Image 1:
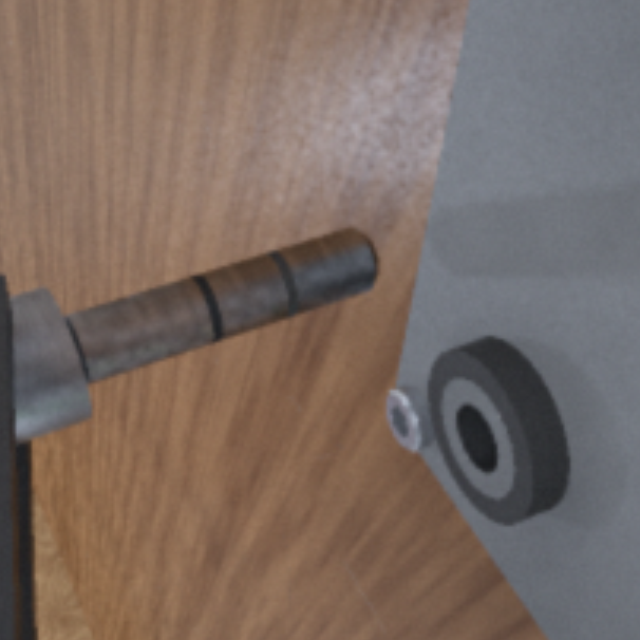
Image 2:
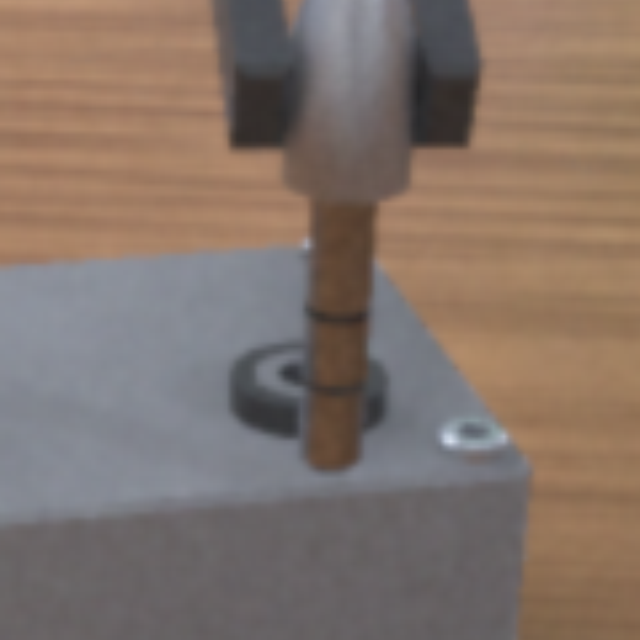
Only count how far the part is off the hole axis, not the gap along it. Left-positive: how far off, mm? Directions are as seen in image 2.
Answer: -2 mm
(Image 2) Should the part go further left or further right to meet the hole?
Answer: left
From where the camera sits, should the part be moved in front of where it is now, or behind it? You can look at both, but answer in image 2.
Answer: behind
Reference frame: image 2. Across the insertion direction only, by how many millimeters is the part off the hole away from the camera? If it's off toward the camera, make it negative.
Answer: -21 mm
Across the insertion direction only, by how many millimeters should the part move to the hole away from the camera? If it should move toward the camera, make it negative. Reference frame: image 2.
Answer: +21 mm
